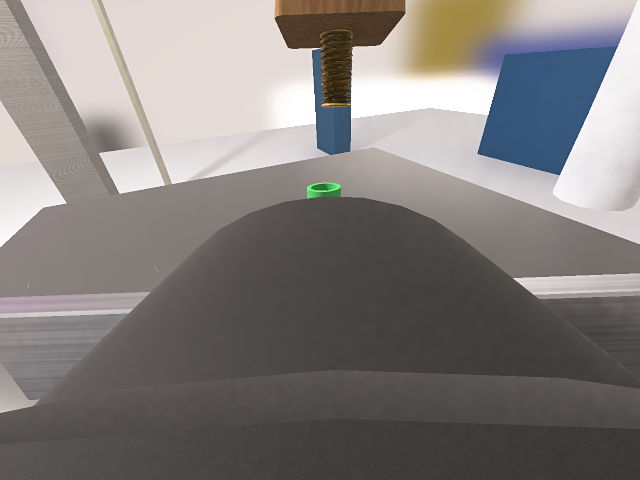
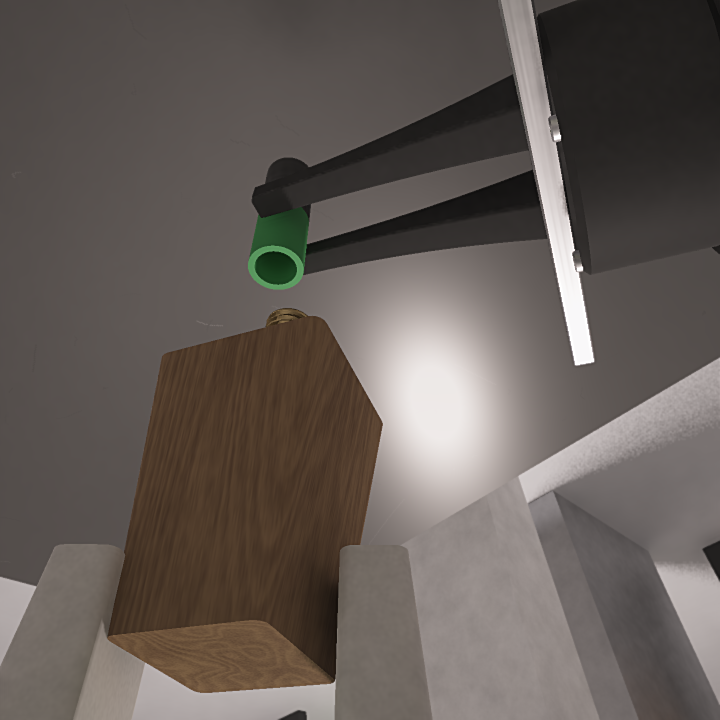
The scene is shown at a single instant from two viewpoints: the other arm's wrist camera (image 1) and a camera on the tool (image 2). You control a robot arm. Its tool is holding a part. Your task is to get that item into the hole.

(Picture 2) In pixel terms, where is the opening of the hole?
(275,268)

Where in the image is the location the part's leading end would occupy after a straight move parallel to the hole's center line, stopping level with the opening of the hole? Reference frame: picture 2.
(300,241)

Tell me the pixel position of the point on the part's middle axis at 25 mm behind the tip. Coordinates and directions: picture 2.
(272,418)

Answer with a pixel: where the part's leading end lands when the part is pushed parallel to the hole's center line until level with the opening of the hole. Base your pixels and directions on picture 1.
(337,193)

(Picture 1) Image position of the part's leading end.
(336,106)

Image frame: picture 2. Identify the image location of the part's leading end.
(290,324)

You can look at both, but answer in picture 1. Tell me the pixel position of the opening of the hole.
(323,187)

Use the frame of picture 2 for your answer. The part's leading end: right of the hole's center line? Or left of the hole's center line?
Right

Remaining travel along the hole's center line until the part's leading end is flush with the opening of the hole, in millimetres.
28.8 mm

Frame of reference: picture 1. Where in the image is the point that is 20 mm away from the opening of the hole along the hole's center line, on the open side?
(321,134)

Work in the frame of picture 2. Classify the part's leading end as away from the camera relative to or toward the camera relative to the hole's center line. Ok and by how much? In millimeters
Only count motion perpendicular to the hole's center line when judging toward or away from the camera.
9.3 mm toward

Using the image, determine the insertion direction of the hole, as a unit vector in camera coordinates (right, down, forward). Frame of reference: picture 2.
[0.01, -0.73, 0.69]

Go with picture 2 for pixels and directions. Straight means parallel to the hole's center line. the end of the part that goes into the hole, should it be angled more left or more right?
left

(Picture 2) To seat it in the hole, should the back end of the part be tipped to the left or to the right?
right
